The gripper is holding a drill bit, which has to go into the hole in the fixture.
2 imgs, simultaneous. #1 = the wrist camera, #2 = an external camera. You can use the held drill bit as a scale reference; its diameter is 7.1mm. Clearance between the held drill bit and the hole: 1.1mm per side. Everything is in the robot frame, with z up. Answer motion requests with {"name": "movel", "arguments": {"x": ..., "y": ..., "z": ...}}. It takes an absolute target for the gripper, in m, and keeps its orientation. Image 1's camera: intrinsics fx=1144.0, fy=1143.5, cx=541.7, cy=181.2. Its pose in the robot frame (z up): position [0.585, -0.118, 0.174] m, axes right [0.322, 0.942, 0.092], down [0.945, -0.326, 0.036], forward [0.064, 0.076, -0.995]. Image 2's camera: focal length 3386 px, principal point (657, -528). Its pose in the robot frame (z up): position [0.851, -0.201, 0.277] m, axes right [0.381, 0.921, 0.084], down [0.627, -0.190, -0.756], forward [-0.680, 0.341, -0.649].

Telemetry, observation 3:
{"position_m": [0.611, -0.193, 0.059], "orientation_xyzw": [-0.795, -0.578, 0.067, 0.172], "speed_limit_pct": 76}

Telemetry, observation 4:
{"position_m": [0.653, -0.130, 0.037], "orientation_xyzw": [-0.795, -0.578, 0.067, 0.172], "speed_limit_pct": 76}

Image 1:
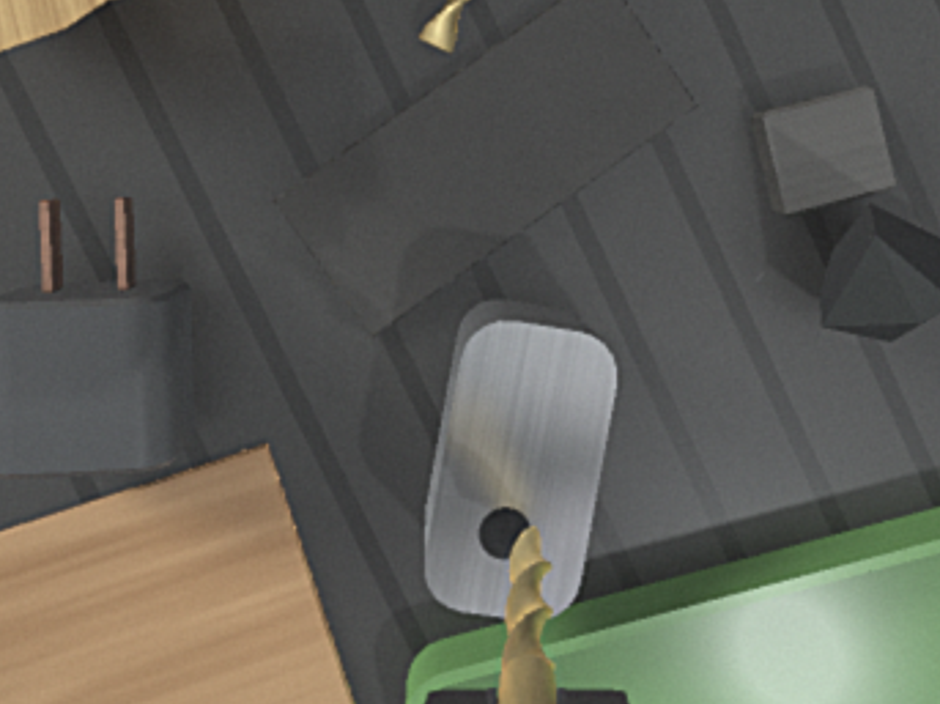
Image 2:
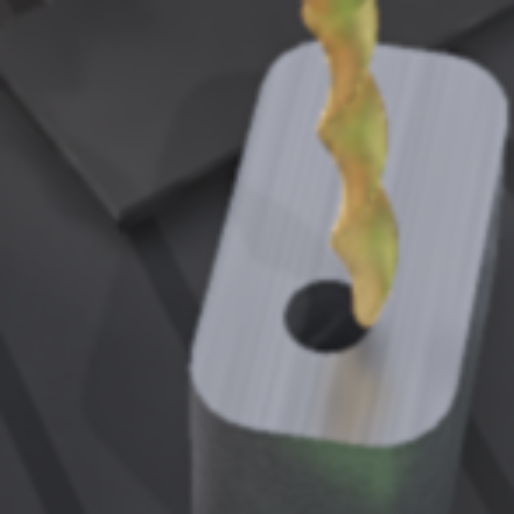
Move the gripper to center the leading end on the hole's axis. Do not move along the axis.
{"name": "movel", "arguments": {"x": 0.651, "y": -0.134, "z": 0.037}}
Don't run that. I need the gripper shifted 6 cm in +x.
{"name": "movel", "arguments": {"x": 0.713, "y": -0.130, "z": 0.037}}
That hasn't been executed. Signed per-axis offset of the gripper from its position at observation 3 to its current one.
[0.042, 0.063, -0.022]
